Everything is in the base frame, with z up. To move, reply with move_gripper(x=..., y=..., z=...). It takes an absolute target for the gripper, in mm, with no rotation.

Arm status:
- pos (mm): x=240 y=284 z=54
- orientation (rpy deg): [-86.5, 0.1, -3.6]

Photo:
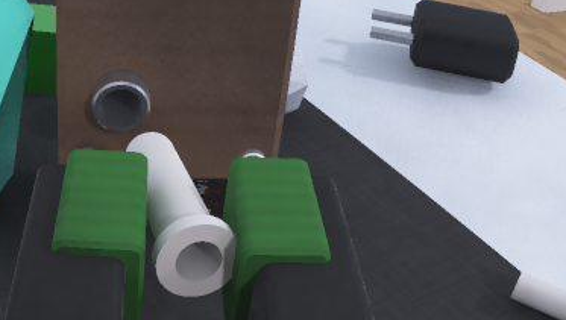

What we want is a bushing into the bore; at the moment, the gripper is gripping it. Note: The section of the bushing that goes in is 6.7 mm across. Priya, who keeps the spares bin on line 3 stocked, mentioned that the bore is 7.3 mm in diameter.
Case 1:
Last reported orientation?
[-86.5, 0.1, -3.6]

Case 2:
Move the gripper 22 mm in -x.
move_gripper(x=218, y=284, z=54)
